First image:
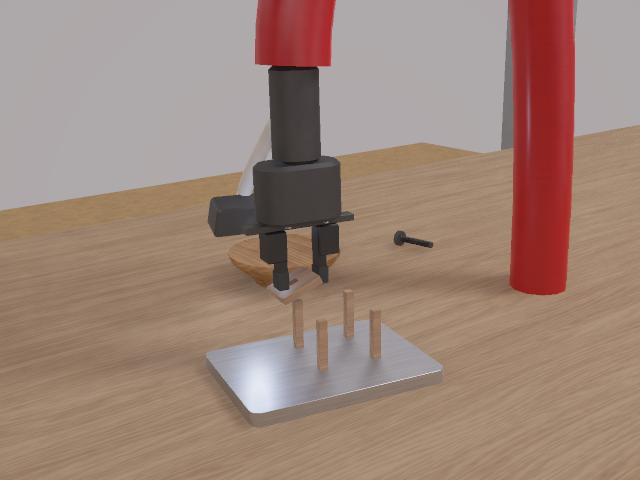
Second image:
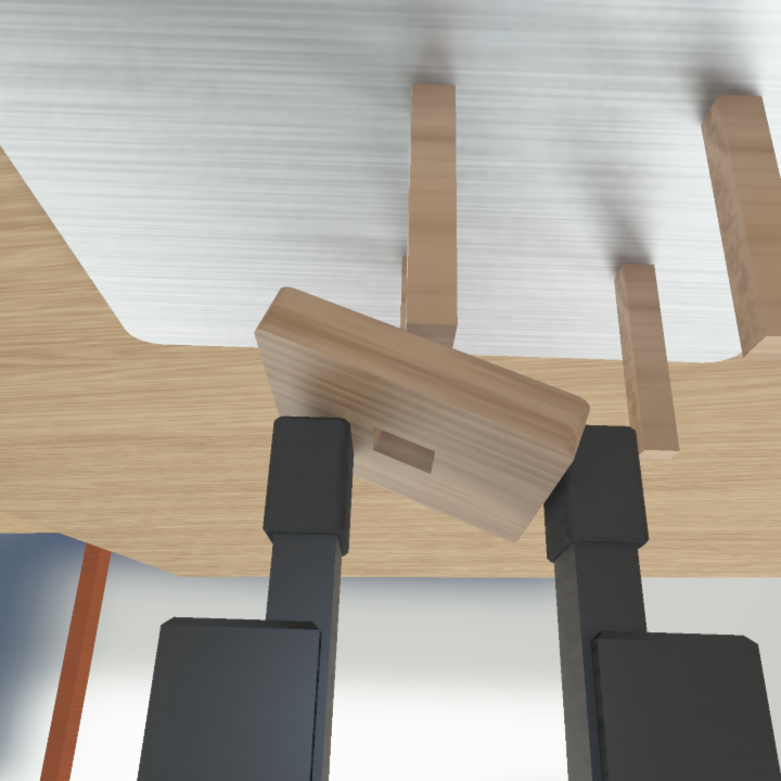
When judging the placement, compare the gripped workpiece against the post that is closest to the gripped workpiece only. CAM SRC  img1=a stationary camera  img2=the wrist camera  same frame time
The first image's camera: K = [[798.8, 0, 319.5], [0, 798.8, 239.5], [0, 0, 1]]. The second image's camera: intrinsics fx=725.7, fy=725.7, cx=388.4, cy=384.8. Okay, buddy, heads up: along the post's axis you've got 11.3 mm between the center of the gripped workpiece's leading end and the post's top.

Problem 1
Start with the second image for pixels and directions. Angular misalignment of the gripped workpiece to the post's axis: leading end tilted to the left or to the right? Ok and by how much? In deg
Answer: right, 22 deg
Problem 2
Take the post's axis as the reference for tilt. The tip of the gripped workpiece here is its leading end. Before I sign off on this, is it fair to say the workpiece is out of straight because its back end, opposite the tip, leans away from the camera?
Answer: No
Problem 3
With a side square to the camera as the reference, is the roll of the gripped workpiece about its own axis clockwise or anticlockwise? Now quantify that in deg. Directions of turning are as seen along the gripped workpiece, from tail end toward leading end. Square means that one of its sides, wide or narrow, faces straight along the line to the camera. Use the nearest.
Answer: anticlockwise, 7 deg
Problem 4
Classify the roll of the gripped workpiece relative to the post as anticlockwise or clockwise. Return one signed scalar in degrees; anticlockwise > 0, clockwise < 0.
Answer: 1
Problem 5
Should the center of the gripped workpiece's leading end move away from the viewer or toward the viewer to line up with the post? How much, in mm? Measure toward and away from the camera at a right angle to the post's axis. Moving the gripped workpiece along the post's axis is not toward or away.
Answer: away, 0.5 mm
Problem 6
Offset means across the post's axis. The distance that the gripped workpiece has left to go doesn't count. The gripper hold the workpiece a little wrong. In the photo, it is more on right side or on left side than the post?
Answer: Left side
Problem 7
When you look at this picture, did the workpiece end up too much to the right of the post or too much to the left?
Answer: left
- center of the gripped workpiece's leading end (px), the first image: [295, 288]
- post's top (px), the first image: [297, 300]
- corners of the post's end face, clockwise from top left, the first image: [292, 299], [299, 298], [302, 301], [295, 302]
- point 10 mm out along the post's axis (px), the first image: [297, 289]
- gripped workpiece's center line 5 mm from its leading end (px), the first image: [293, 283]
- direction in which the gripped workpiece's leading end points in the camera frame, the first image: [0.37, 0.85, 0.38]
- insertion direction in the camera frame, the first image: [0.02, 0.96, 0.29]
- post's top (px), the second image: [430, 336]
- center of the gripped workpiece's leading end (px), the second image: [421, 409]
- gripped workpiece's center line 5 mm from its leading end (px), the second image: [407, 440]
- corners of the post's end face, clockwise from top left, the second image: [406, 323], [457, 325], [452, 348], [404, 346]
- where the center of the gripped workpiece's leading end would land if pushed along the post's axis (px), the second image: [422, 334]
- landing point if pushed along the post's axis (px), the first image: [296, 300]
